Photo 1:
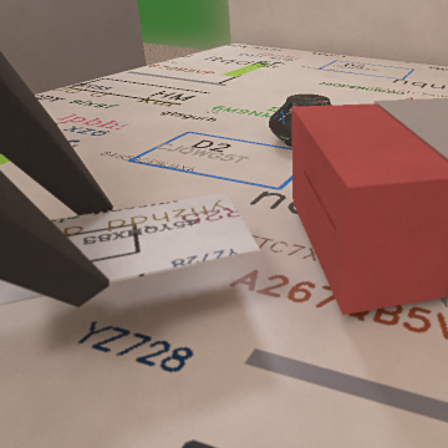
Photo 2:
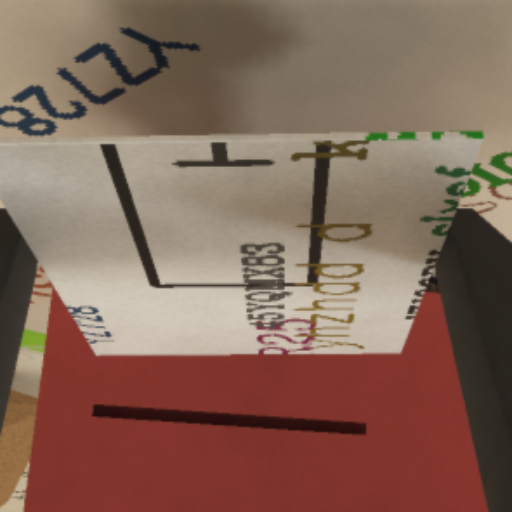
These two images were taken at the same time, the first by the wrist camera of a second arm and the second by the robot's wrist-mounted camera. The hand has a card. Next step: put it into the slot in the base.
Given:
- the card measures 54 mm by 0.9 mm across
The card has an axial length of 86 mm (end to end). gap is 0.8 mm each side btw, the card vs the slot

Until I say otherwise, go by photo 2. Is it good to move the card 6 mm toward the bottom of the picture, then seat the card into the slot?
Not yet. Tilt the card's tail end 8° to the right, pivoting on its leading end. Roll it 3° clockwise, as seen from its tail end. Then make that move, and push it straight in.
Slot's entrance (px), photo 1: (318, 197)
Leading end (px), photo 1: (241, 218)
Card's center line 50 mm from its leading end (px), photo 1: (101, 243)
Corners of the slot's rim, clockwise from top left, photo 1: (304, 169), (336, 227), (336, 233), (304, 174)
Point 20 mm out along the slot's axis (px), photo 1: (269, 202)
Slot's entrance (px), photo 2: (230, 419)
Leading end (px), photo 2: (247, 352)
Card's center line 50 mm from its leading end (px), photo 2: (236, 255)
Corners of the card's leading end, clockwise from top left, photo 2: (104, 350), (392, 348), (392, 353), (104, 355)
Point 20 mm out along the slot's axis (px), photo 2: (240, 399)
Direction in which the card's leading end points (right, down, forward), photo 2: [0.04, 0.45, 0.89]
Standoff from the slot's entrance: 31 mm
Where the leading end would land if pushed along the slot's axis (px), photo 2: (231, 389)
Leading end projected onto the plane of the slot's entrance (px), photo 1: (318, 210)
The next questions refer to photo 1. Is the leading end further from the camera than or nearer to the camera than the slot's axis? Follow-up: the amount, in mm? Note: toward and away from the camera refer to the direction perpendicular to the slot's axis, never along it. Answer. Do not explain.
Further, 3 mm
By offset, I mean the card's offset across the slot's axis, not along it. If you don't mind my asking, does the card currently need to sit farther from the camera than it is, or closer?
closer
